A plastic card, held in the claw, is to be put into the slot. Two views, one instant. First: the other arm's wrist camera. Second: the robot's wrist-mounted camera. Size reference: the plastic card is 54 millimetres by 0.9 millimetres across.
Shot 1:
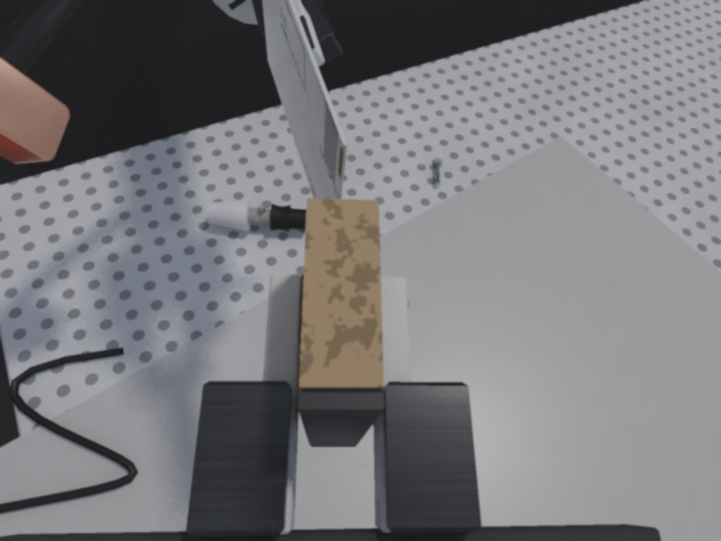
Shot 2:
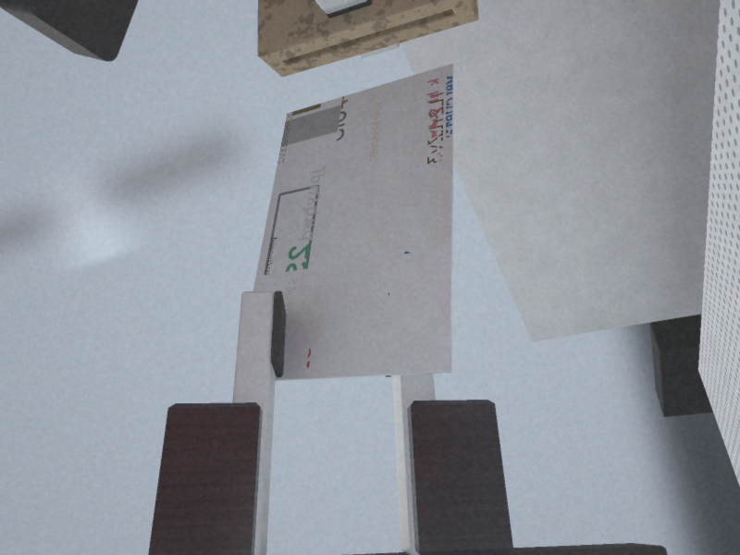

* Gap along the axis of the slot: 16.5 mm

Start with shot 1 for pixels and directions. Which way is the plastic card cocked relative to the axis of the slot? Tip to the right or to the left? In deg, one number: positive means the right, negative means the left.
+17

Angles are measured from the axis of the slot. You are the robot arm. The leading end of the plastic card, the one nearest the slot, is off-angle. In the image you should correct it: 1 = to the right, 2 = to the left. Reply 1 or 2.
2
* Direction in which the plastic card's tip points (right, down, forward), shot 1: [0.31, 0.87, -0.38]
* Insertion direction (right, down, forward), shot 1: [0.01, 0.92, -0.40]

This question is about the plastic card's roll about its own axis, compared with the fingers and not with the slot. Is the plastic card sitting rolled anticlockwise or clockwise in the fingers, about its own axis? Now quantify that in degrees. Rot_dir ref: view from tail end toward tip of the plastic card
Anticlockwise, 30°
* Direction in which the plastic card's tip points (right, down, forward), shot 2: [0.07, -0.90, 0.43]
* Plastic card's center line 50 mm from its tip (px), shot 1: (290, 73)
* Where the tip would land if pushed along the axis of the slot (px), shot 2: (363, 39)
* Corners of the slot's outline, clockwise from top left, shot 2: (282, 61), (452, 9), (454, 15), (287, 65)

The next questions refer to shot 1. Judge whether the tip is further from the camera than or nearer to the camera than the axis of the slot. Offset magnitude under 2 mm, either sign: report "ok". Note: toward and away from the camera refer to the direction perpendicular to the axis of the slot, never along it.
ok
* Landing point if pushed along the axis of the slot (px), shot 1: (338, 268)
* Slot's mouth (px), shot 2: (363, 39)
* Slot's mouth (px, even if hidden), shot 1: (338, 269)

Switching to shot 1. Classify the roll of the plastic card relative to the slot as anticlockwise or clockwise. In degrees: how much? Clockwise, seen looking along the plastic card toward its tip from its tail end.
Anticlockwise, 2°
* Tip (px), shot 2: (364, 90)
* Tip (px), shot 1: (338, 211)
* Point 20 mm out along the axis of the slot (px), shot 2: (365, 101)
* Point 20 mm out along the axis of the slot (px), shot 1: (339, 200)
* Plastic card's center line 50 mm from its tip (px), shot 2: (348, 237)
